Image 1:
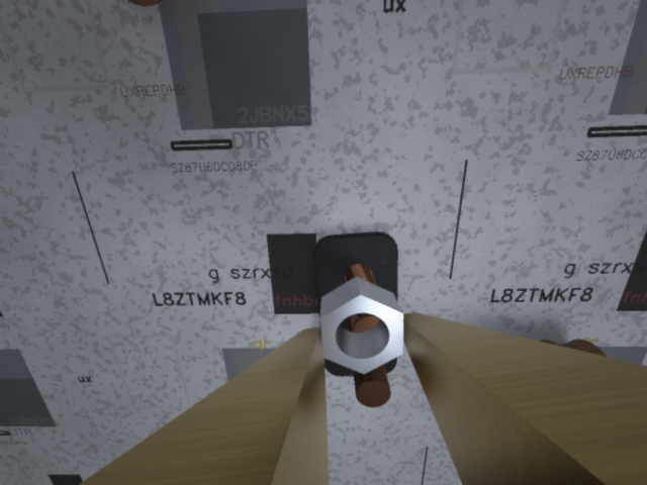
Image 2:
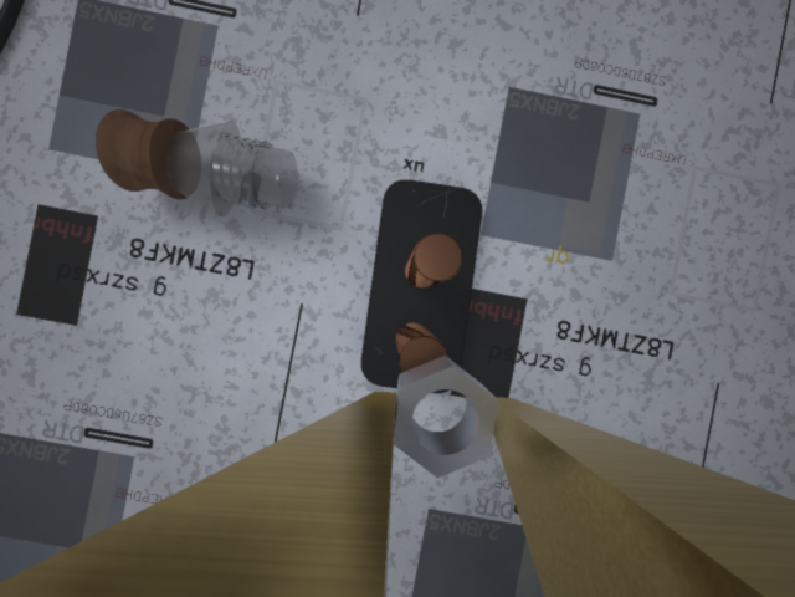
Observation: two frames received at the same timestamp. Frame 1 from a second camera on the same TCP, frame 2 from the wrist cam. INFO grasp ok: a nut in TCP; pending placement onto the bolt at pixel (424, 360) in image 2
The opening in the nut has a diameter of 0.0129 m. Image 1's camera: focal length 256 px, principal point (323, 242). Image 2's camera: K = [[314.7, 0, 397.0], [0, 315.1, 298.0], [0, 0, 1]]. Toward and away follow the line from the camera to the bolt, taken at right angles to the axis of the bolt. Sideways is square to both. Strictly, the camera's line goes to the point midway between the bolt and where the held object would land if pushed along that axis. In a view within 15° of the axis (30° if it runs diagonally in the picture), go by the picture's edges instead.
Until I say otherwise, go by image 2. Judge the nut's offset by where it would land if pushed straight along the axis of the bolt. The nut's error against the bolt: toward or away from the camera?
Away

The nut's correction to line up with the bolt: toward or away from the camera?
Toward

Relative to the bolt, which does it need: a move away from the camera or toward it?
toward
